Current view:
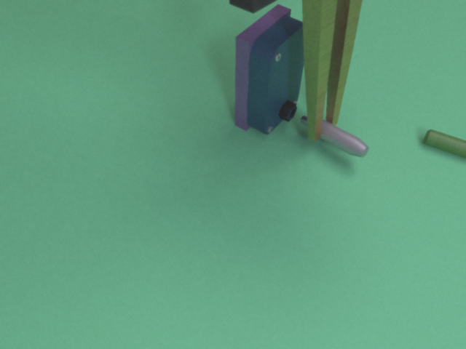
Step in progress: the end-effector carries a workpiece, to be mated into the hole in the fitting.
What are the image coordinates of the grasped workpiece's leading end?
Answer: (302, 118)
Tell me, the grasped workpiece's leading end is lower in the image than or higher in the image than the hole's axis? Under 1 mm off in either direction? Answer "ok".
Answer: ok
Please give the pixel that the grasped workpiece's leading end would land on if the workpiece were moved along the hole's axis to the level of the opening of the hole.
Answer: (292, 113)
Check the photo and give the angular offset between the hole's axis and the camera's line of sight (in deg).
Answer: 71.2°
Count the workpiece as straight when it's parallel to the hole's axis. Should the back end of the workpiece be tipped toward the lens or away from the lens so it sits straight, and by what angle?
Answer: Away from the lens, 11.3°
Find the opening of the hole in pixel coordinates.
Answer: (292, 113)
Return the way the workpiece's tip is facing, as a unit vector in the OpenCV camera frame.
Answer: [-0.69, -0.49, 0.54]
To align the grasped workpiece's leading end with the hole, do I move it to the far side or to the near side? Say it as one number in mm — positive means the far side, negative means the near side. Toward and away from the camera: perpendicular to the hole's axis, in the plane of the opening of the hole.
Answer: -1
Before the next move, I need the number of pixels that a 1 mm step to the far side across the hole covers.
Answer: 0.5
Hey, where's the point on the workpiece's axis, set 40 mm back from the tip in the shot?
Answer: (354, 146)
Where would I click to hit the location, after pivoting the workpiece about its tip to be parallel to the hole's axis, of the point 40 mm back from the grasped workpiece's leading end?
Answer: (358, 146)
